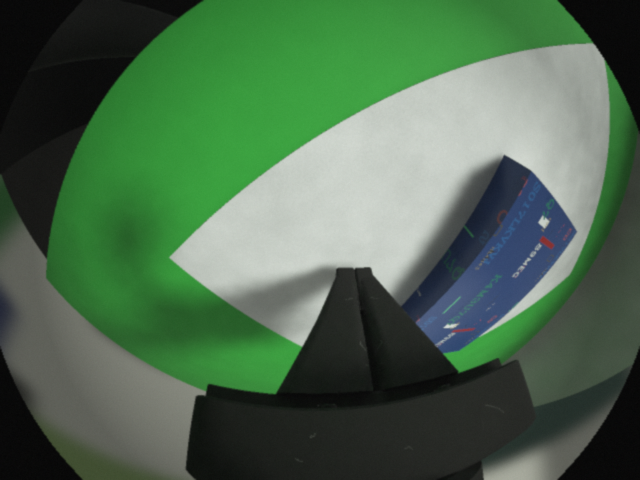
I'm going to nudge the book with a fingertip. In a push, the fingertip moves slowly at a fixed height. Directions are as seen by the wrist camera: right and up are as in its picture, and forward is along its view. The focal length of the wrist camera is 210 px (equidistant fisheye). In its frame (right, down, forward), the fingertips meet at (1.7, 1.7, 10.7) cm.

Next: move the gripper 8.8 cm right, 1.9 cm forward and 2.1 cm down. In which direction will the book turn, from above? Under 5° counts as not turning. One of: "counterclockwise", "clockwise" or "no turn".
no turn

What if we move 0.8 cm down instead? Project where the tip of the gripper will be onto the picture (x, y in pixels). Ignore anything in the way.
(352, 288)

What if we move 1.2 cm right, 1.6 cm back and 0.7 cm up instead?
(384, 261)

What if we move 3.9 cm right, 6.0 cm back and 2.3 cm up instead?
(502, 220)
